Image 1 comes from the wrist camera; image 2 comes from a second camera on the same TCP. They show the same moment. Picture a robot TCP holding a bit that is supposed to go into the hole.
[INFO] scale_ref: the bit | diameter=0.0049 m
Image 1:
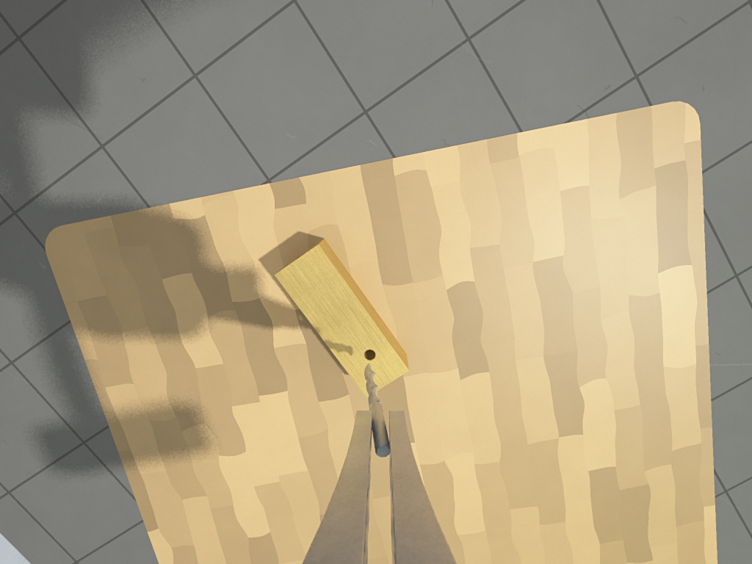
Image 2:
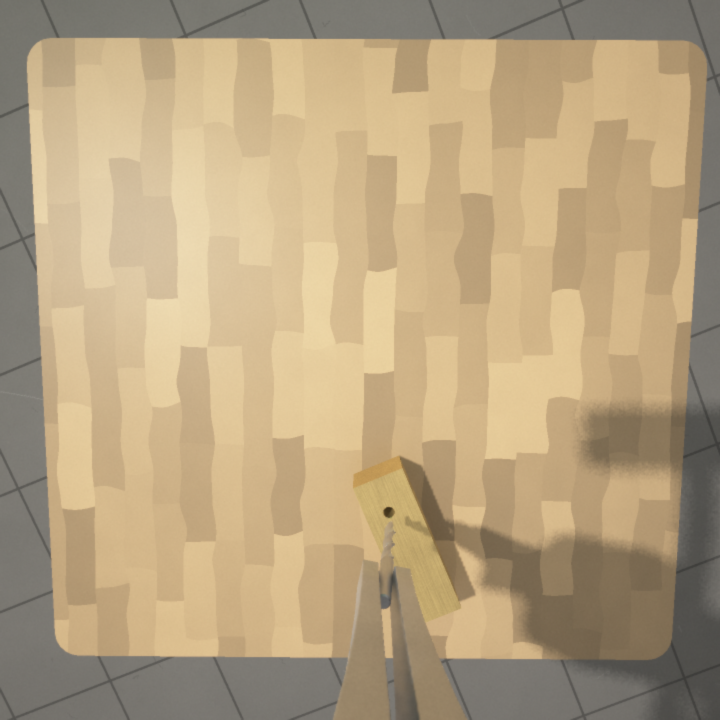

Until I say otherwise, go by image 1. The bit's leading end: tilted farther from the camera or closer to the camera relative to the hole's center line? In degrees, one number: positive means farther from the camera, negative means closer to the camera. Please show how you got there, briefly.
If it were straight, the bit would be seen about 23° from end-on
It's seen about 24° from end-on
Its tail end leans 24 - 23 = 1° farther from the camera, so its leading end points closer to the camera
=> -1

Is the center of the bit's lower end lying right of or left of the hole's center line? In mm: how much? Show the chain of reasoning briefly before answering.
Leading end at (368, 368), hole at (369, 355)
Gap along the axis ≈ 15.9 mm
Pushed straight in, it lands at (369, 355)
Its miss has a component of 0.0 px right
Scale that way ≈ 2.12 px/mm
Offset = 0.0 / 2.12 = 0.0 mm
=> 0.0 mm
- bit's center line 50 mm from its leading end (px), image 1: (379, 429)
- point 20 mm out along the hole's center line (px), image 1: (368, 372)
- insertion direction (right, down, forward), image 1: [0.00, -0.23, 0.97]
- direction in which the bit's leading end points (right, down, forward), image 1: [-0.10, -0.25, 0.96]
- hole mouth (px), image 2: (388, 512)
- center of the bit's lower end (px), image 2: (390, 526)
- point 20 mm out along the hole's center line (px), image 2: (391, 530)
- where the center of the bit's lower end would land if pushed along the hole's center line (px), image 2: (388, 512)

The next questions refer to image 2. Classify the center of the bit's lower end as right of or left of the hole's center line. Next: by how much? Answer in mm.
0.0 mm

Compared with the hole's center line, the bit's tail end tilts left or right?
left

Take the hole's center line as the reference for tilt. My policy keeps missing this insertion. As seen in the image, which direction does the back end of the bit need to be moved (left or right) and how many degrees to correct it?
Right, 5 degrees
